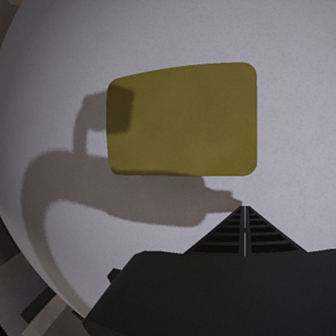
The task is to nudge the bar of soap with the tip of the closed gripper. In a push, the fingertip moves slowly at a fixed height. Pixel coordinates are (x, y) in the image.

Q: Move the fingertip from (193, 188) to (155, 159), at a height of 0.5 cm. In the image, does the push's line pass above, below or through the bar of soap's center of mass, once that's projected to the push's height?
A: Below it

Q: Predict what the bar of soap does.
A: It slides, and turns clockwise by about 15° (seen from above).
